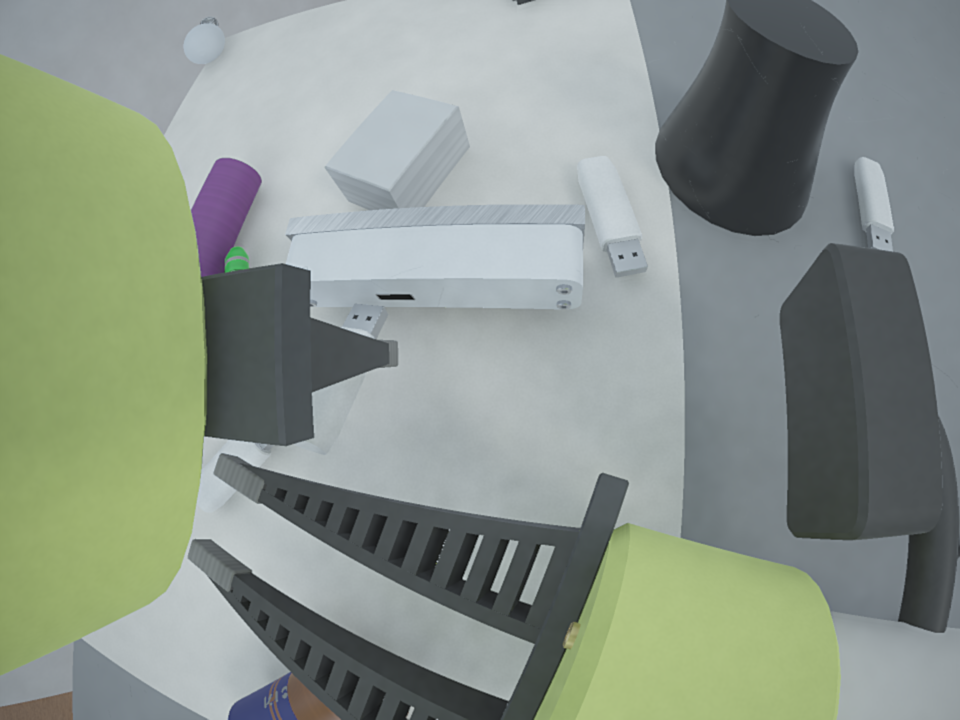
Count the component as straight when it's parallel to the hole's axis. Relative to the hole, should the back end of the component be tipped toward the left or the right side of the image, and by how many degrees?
Toward the right side, 15 degrees

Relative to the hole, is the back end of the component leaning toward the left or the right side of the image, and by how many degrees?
Toward the left side, 15 degrees

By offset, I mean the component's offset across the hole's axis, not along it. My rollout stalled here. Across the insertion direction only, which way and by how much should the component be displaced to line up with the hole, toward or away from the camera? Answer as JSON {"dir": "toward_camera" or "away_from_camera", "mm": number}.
{"dir": "toward_camera", "mm": 3.7}

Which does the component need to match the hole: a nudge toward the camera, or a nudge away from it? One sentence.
It needs a nudge toward the camera.

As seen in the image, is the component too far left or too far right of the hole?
Too far left

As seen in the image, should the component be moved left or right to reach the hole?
Right

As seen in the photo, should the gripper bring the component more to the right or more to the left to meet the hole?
It should bring it more to the right.

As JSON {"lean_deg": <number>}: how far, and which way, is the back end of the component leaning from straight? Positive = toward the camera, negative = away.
{"lean_deg": 12}

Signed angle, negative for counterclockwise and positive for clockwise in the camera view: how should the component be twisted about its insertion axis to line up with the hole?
5°

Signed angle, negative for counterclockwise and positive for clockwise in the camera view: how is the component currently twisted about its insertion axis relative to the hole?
-5°

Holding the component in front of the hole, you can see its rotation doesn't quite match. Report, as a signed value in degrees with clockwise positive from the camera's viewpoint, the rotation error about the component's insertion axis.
-5 degrees
